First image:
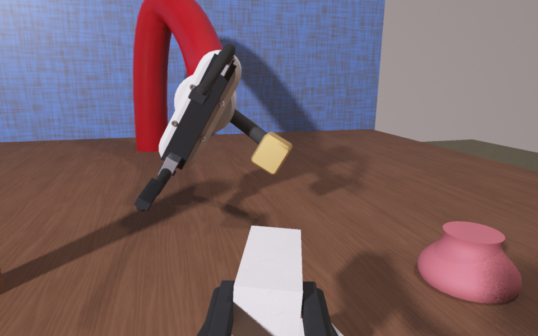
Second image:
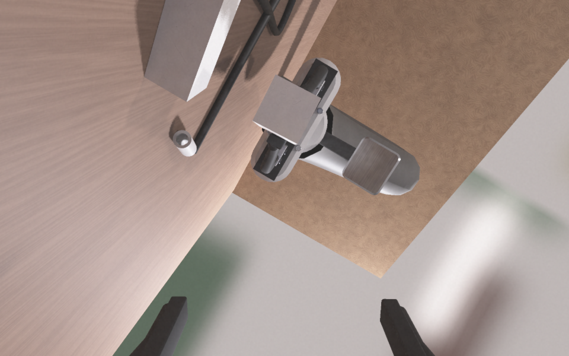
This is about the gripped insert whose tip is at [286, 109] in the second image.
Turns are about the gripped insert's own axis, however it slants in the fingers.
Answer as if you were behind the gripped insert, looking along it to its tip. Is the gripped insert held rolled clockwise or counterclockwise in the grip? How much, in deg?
Clockwise, 3°
